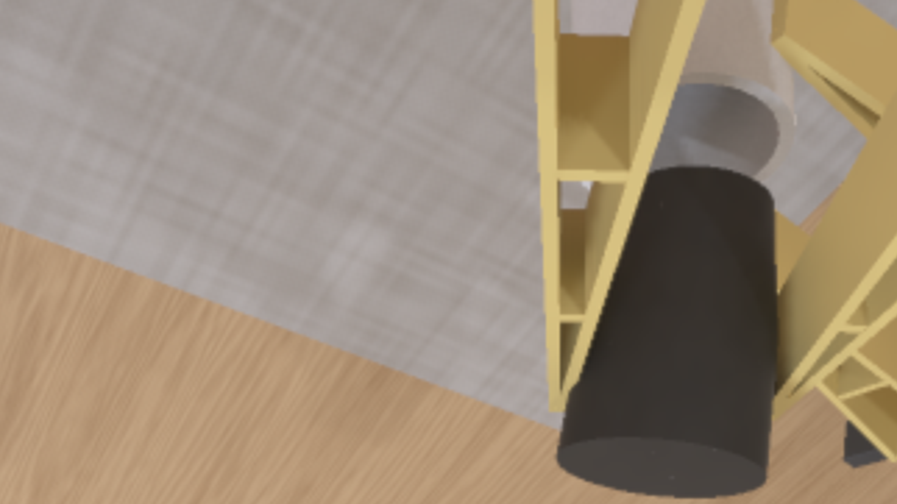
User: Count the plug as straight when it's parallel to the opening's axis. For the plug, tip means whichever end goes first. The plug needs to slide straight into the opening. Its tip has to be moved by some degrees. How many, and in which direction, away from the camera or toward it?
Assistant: 5 degrees, away from the camera.
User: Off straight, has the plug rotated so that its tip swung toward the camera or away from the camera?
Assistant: Toward the camera
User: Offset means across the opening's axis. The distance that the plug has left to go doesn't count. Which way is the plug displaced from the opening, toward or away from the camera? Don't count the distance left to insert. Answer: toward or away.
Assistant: toward
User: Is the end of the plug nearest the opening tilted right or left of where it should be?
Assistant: right
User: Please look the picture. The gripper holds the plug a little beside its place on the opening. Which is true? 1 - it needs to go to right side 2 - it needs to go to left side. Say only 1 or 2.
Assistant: 2
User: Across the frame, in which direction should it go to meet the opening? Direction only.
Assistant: left
